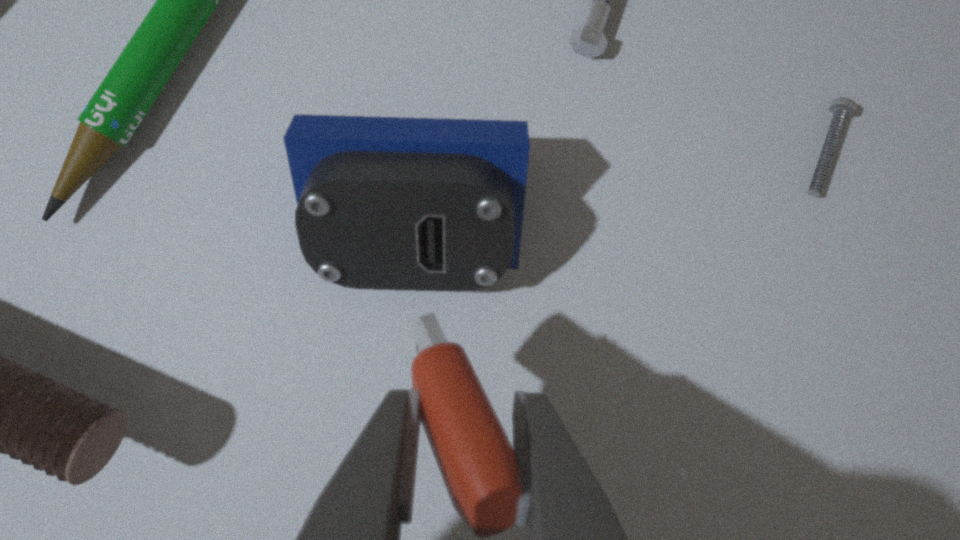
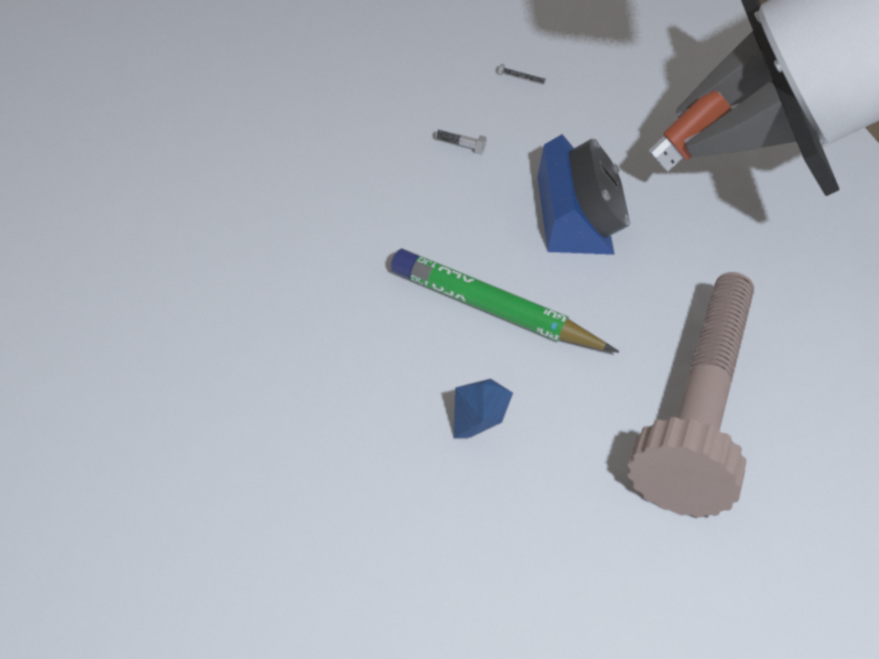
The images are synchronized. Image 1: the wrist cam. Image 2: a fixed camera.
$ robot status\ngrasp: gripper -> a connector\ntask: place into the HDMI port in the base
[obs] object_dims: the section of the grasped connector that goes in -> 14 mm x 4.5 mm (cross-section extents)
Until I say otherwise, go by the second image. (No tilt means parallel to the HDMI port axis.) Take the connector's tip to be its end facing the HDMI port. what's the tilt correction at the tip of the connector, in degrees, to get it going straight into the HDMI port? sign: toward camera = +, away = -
-15°
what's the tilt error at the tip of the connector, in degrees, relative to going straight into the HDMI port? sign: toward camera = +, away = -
+15°
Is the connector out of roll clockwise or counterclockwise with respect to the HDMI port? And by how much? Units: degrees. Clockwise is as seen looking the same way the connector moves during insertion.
0°
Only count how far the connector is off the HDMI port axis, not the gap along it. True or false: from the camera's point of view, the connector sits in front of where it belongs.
False
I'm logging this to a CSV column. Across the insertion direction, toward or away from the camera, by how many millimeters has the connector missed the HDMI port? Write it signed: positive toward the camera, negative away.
-3.9
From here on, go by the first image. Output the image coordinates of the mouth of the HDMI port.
[430, 244]
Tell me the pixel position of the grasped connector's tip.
[423, 341]
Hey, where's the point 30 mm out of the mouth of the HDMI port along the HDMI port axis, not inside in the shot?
[419, 355]
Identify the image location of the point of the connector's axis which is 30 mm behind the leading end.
[480, 472]
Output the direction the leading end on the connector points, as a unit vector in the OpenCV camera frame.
[-0.36, -0.60, 0.72]
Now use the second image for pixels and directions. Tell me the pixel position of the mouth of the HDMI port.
[609, 175]
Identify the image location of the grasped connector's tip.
[659, 162]
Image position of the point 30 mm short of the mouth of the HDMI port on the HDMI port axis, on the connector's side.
[670, 142]
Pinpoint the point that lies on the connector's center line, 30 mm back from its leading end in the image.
[711, 112]
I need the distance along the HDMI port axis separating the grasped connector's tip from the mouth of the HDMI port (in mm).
21.1 mm
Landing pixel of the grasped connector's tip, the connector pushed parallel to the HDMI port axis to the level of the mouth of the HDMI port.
[616, 184]
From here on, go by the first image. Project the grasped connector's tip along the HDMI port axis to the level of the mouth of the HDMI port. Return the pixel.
[430, 267]
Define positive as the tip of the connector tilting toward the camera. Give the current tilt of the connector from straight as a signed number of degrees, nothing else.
-5
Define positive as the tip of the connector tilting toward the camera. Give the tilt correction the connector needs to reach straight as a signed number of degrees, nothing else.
5
